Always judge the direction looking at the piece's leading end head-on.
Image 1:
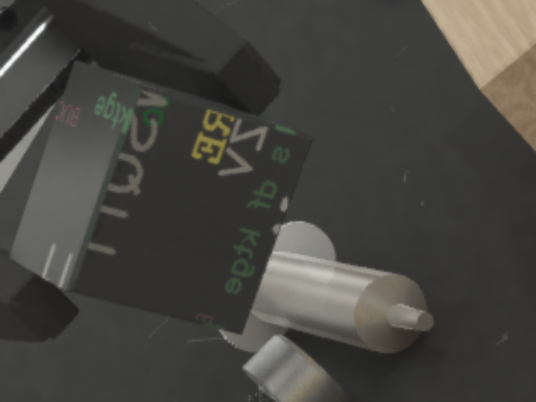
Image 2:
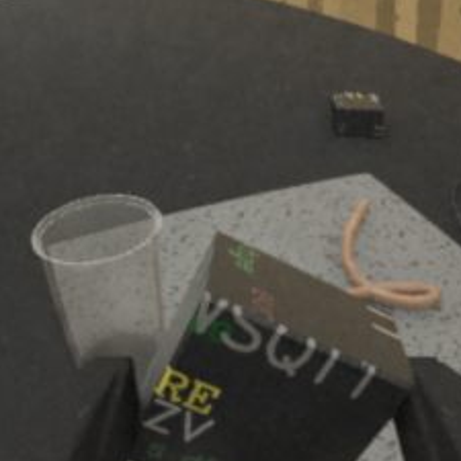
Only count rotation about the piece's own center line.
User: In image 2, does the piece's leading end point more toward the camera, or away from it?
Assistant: away
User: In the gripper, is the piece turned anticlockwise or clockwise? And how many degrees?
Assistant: anticlockwise, 27°
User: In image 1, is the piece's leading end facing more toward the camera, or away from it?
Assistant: toward
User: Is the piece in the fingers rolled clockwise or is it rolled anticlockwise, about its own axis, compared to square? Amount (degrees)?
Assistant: anticlockwise, 27°
